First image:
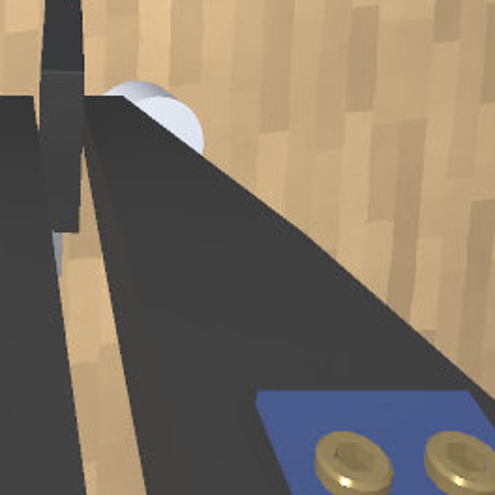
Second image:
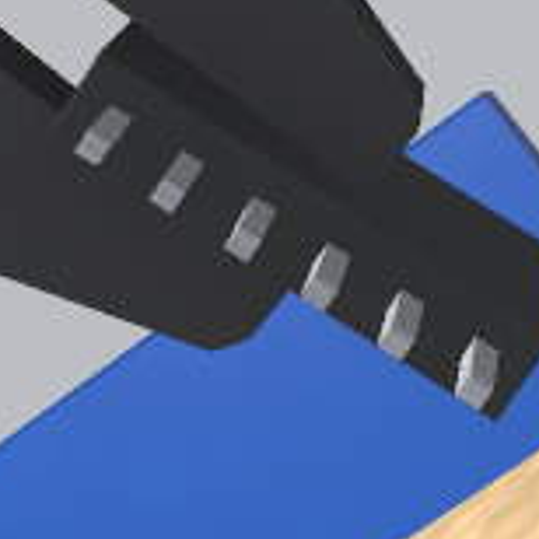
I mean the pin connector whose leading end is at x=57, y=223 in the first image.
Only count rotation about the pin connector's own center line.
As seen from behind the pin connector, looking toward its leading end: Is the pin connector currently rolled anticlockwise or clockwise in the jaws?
Clockwise

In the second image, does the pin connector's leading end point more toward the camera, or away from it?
Toward

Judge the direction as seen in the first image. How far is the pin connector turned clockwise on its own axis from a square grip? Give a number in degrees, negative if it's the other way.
5
